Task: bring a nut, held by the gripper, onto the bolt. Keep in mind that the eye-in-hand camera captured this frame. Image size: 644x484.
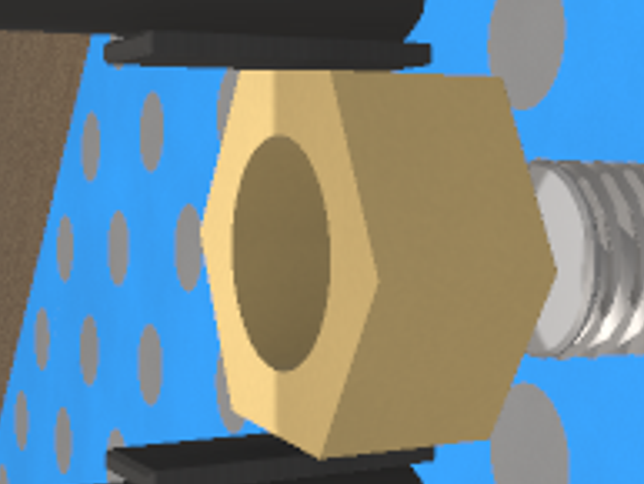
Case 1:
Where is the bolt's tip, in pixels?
(532, 258)
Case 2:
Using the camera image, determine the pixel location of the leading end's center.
(443, 247)
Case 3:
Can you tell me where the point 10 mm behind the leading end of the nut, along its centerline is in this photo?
(348, 250)
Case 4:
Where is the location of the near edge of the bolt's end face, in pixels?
(586, 258)
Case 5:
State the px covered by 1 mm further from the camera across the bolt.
5.6
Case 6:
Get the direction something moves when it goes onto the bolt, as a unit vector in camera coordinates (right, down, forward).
[0.89, 0.02, 0.45]
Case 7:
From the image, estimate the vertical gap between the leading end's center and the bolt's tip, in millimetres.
10
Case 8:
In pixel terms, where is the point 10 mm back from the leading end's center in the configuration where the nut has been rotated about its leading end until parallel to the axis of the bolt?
(346, 247)
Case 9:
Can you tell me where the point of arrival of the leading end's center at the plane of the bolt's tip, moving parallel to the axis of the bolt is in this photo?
(534, 247)
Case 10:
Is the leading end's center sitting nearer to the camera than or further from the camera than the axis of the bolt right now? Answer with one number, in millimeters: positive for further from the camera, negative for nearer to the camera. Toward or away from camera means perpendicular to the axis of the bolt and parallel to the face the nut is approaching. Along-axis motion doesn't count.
0
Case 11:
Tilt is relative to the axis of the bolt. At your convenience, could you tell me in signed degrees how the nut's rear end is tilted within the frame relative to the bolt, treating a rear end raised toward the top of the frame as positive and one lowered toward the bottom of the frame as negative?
-2°
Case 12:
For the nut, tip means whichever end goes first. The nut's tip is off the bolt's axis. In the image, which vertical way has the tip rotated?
Up
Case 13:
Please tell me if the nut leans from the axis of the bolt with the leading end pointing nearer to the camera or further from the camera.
Further
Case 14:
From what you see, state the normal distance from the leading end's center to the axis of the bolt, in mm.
1
